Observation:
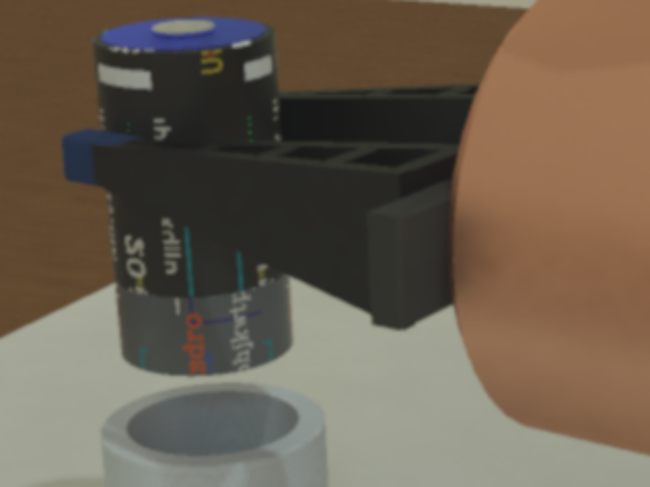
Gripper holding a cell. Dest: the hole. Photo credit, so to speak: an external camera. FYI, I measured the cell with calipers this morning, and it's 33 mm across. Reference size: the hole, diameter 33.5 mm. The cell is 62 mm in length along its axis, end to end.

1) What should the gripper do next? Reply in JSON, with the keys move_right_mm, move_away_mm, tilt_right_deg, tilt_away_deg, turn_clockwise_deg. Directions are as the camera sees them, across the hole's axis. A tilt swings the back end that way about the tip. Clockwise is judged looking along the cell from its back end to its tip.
{"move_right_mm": 0.0, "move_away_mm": 0.0, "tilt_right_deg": 0, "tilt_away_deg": 0, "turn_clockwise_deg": 0}

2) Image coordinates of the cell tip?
(207, 347)

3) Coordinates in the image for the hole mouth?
(213, 422)

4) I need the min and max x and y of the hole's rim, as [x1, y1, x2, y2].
[126, 390, 298, 455]

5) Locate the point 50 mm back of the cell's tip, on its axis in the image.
(188, 92)

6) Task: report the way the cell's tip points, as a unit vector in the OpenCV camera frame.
[0.03, 0.94, 0.34]

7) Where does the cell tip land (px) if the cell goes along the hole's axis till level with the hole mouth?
(213, 421)

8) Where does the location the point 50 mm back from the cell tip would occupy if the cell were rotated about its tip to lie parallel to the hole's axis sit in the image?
(190, 92)
